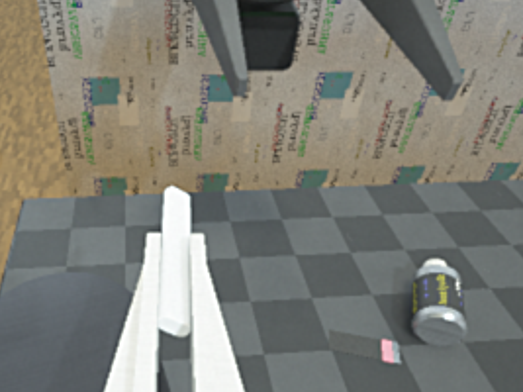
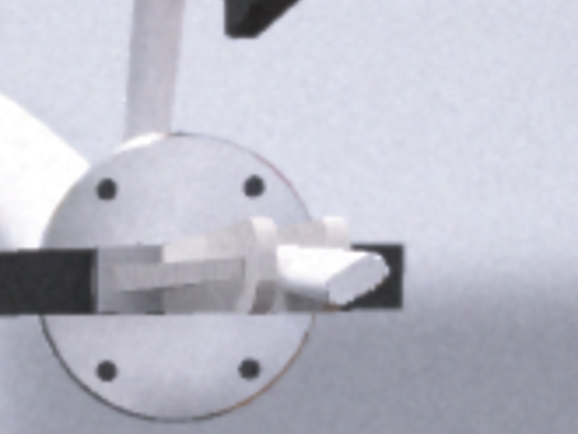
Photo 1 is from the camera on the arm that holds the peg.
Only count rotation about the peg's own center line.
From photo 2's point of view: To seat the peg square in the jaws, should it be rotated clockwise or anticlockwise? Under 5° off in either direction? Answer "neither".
clockwise

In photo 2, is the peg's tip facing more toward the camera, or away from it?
toward
